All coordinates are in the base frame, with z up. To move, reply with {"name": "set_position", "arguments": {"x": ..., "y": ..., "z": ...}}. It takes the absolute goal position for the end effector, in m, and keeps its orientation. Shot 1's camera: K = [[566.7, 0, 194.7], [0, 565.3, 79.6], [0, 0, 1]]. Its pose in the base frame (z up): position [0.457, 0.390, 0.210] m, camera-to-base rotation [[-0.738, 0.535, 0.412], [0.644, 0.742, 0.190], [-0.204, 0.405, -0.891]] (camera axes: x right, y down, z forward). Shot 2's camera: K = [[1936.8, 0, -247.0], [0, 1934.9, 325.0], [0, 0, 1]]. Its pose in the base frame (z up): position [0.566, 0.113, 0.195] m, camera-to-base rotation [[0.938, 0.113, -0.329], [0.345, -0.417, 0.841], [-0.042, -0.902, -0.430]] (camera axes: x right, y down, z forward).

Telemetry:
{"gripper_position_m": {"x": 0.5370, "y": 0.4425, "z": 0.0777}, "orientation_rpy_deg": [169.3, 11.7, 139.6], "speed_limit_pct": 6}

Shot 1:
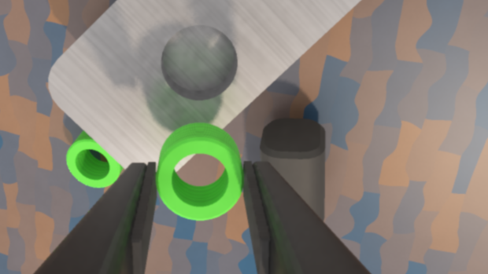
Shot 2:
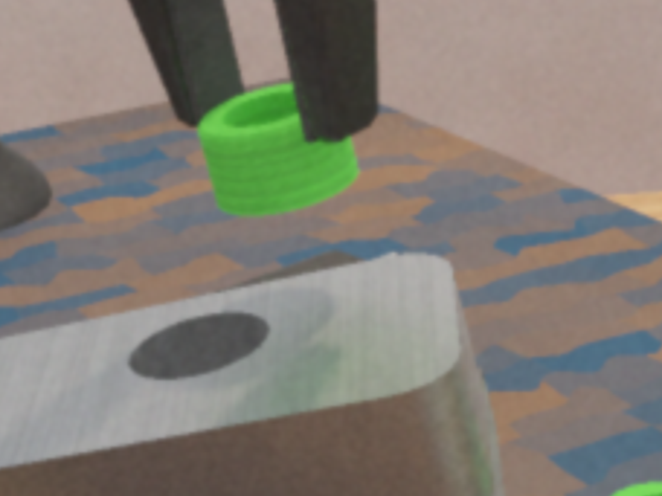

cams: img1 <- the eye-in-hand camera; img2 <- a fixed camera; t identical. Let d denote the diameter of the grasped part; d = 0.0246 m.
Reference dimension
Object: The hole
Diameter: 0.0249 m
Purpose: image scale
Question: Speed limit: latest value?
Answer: 6%
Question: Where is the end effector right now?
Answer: {"x": 0.5370, "y": 0.4425, "z": 0.0777}
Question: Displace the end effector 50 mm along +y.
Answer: {"name": "set_position", "arguments": {"x": 0.5370, "y": 0.4925, "z": 0.0777}}
